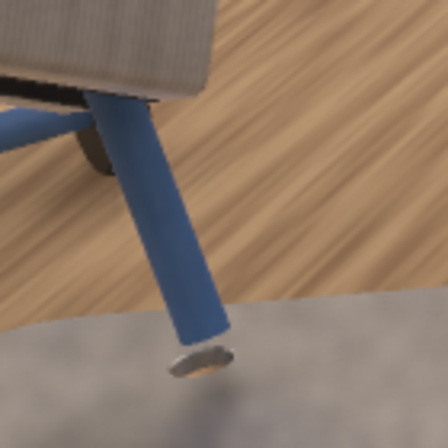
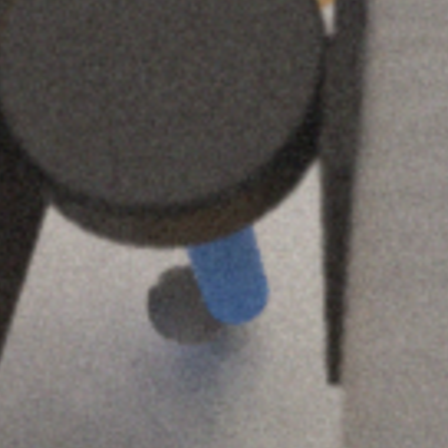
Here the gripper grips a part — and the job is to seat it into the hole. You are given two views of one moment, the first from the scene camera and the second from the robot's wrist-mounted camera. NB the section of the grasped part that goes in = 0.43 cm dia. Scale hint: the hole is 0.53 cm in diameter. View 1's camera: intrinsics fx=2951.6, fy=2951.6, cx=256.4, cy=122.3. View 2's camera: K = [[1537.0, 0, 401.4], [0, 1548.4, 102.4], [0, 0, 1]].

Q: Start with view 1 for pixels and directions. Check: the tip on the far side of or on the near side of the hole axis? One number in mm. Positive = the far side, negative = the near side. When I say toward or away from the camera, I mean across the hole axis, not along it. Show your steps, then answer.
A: View 1: tip at [206, 335], hole at [202, 361]
View 2: tip at [237, 292], hole at [188, 304]
Let g be the gap along the axis, d the offset away from view 1's camera, and s the offset to the right in view 1
s ≈ 0.9 mm
In view 1 it looks 1.9 mm out along the axis: 0.93 g + 0.38 d = 1.9
In view 2 it looks 2.7 mm across the axis (right is positive): -1.0 d + 0.04 s = 2.7
Solving: g = 3.1 mm, d = -2.7 mm
So: -2.7
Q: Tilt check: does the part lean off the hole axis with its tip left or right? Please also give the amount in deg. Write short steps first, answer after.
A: Tip at [206, 335]
20 mm back along its center line: [116, 103]
If it were straight, that would be at [142, 106]
The difference has a component of 24.1 px left
At about 12.7 px/mm, that's 24.1 / 12.7 = 1.9 mm
Its tail end leans asin(1.9 / 20) = 5° that way, so its tip points right
So: right, 5°
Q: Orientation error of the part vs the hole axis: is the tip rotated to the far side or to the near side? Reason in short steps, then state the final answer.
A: If it were straight, the part would be seen about 68° from end-on
It's seen about 81° from end-on
Its tail end leans 81 - 68 = 13° to the far side, so its tip points to the near side
So: near side
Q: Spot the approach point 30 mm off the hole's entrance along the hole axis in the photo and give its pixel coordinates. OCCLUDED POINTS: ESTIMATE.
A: [106, 18]
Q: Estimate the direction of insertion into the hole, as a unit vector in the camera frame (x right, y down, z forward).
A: [0.24, 0.92, 0.31]
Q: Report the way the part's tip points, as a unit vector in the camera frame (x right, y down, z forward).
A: [0.35, 0.93, 0.09]
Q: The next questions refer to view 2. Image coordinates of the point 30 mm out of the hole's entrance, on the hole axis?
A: [256, 117]
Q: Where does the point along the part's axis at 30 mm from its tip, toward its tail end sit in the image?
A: [174, 101]
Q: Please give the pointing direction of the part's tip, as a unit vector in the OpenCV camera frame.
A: [0.00, 0.42, 0.91]
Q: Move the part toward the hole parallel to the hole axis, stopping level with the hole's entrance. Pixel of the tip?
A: [230, 307]
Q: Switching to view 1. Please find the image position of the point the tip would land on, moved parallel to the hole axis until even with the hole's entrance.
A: [215, 371]
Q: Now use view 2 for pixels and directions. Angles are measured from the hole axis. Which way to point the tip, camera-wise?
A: Toward the camera.
